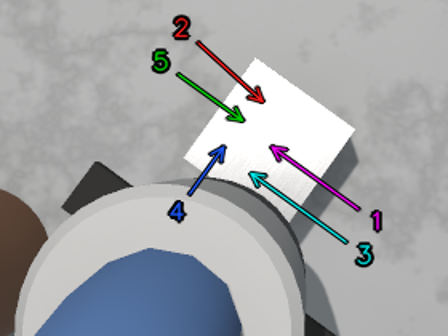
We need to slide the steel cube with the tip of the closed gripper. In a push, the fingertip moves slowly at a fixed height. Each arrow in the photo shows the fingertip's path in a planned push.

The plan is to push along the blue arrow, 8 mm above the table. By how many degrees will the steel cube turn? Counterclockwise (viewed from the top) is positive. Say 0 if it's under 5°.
-10
